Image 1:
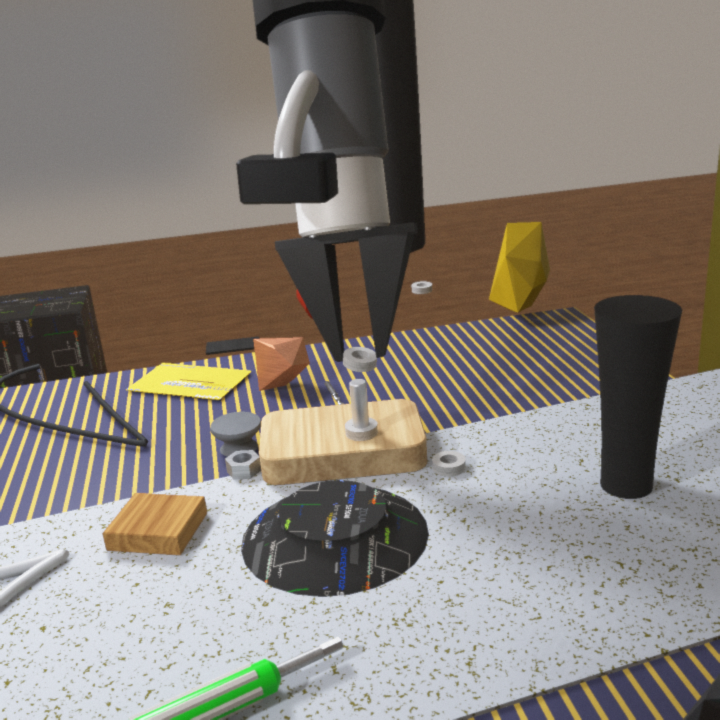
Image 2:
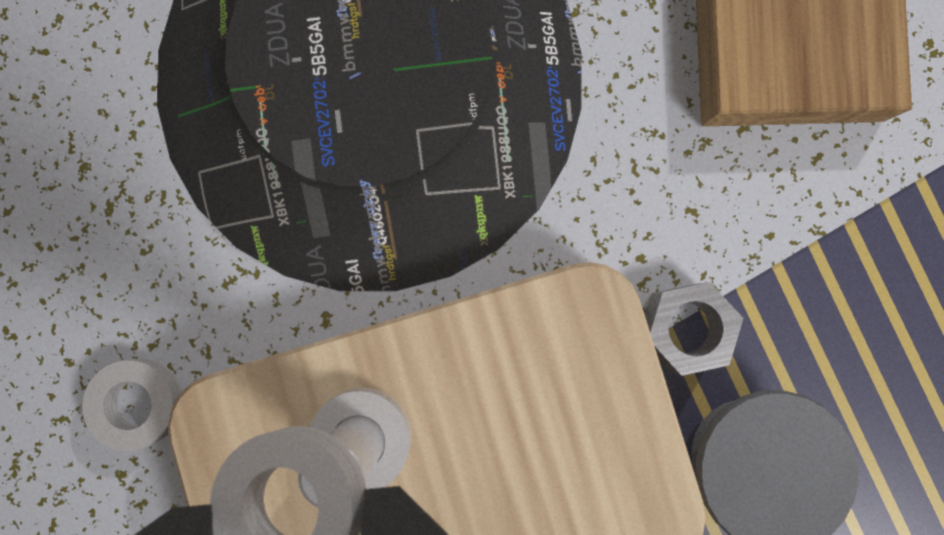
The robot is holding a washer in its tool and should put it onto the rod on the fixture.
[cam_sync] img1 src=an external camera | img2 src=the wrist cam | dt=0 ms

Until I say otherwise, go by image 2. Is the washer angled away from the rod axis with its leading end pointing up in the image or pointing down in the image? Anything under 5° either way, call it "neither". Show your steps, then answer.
Leading end at x=299, y=498
10 mm back along its center line: x=268, y=515
If it were straight, that would be at x=281, y=519
The difference has a component of 3.7 px up in the image
At about 7.76 px/mm, that's 3.7 / 7.76 = 0.5 mm
Its rear end leans asin(0.5 / 10) = 3° that way, so its leading end points down in the image
Answer: neither
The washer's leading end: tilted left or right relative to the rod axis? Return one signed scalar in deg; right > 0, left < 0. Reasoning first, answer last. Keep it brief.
Leading end at x=299, y=498
10 mm back along its center line: x=268, y=515
If it were straight, that would be at x=281, y=519
The difference has a component of 13.9 px left
At about 7.63 px/mm, that's 13.9 / 7.63 = 1.8 mm
Its rear end leans asin(1.8 / 10) = 10° that way, so its leading end points right
Answer: 10
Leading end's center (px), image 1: x=359, y=364
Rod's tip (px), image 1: x=357, y=381
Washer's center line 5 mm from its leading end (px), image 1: x=360, y=357
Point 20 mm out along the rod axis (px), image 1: x=355, y=352
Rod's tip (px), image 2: x=329, y=478
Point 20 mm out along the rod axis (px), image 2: x=300, y=514
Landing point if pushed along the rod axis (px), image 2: x=317, y=478
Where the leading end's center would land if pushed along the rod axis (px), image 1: x=360, y=381
